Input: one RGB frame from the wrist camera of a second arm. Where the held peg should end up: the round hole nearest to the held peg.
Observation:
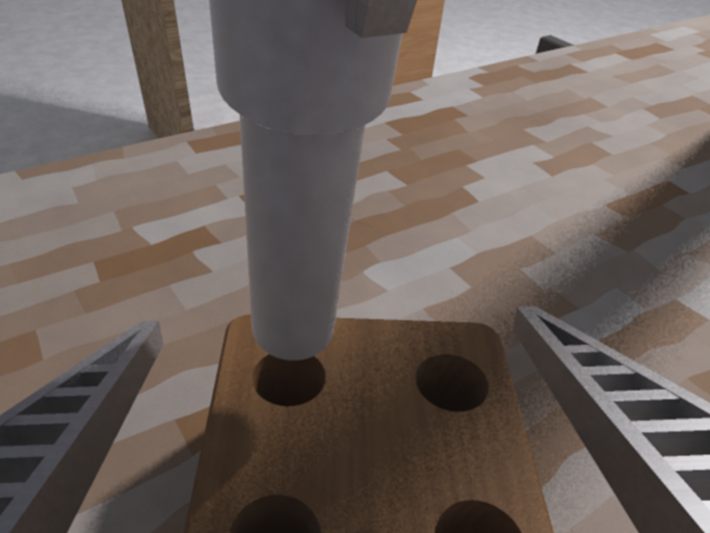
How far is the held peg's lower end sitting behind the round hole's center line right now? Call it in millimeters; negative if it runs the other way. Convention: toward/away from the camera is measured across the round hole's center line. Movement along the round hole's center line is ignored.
-1
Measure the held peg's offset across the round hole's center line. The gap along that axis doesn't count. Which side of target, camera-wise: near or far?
Near.
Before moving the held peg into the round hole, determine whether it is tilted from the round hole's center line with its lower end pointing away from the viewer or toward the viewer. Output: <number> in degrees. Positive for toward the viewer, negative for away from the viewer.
-8
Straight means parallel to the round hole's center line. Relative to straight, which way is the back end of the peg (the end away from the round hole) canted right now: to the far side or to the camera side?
Camera side
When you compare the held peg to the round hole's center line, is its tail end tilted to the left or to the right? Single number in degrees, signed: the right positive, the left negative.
2
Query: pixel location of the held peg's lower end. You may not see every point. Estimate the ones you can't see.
(292,330)
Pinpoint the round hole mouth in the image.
(289,376)
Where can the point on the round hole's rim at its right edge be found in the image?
(325,375)
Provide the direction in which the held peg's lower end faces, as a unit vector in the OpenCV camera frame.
[-0.10, 0.58, 0.81]
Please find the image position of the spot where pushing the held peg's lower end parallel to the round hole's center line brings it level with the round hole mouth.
(294,380)
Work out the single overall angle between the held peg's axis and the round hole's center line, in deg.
8°
